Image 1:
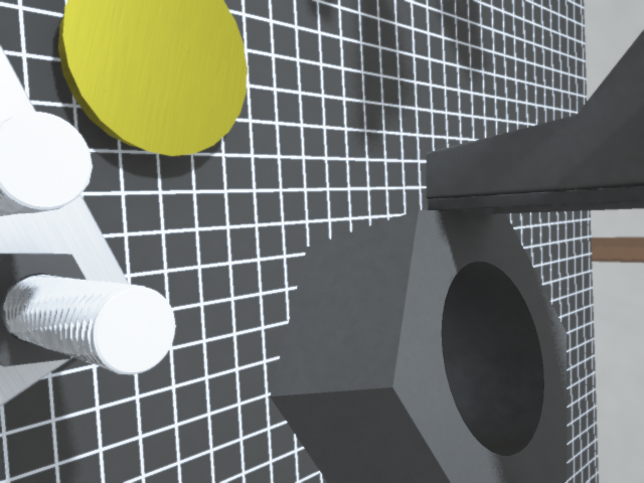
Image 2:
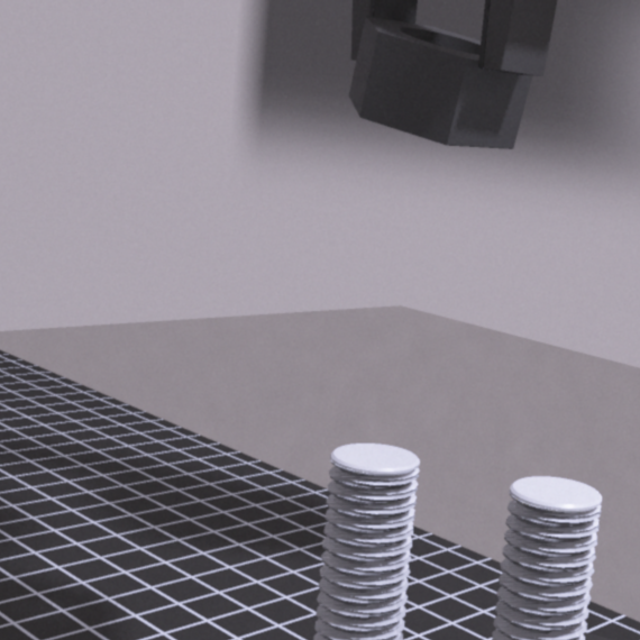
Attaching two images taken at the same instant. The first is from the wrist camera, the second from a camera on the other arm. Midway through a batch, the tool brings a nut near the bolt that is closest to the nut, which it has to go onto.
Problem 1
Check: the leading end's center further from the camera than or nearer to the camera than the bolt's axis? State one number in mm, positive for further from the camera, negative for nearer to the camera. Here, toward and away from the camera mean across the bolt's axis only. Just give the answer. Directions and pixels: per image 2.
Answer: -0.5
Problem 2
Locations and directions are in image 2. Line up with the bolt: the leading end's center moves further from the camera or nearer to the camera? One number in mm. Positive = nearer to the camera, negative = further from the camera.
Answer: -0.5
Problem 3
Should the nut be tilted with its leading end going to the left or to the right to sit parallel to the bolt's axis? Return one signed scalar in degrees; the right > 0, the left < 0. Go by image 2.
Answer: +8
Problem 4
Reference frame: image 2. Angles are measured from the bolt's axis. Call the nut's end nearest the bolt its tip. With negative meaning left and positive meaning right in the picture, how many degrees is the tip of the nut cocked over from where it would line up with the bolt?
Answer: -8°
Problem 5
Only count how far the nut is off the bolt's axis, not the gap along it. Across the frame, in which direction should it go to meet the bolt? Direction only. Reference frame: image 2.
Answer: left
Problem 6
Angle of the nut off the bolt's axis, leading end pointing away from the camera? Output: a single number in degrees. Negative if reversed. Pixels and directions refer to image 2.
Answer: +11
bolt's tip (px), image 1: (137, 330)
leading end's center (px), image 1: (378, 367)
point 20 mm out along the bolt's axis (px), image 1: (177, 339)
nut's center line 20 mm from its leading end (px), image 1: (495, 354)
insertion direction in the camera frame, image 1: [-0.70, 0.00, 0.72]
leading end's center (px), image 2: (429, 123)
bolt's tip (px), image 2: (375, 455)
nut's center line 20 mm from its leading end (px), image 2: (448, 43)
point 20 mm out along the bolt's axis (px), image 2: (382, 380)
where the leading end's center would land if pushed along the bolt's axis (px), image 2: (397, 457)
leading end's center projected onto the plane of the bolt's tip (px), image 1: (123, 316)
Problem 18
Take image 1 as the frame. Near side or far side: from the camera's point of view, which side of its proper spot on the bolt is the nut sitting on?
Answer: Near side
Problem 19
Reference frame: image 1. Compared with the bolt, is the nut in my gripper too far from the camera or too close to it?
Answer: It's too close to the camera.
